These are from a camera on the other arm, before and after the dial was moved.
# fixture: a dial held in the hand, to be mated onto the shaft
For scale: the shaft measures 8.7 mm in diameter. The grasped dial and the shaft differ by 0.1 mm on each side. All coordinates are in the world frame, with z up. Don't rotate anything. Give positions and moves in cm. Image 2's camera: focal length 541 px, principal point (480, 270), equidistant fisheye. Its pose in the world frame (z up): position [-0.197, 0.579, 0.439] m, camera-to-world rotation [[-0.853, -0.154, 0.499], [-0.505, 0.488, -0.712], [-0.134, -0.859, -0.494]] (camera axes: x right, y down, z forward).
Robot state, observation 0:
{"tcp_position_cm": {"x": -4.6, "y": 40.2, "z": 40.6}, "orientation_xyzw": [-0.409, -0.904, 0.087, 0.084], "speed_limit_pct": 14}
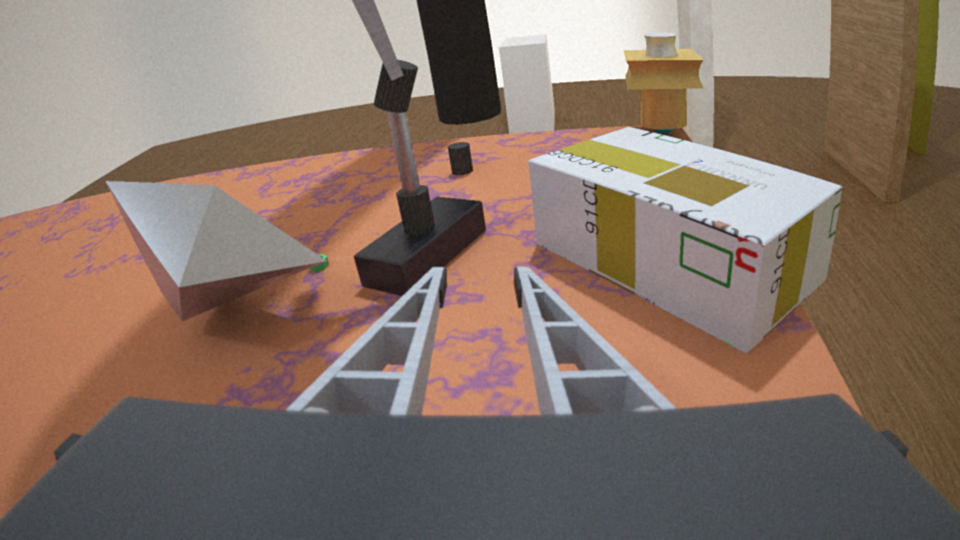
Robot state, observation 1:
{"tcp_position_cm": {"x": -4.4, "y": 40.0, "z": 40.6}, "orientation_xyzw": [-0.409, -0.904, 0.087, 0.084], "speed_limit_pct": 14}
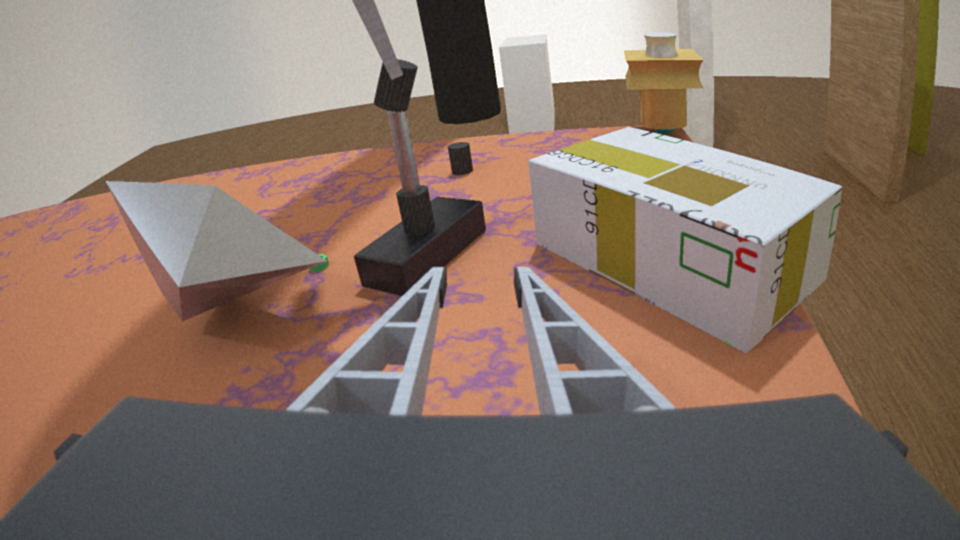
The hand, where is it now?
{"x": -4.4, "y": 40.0, "z": 40.6}
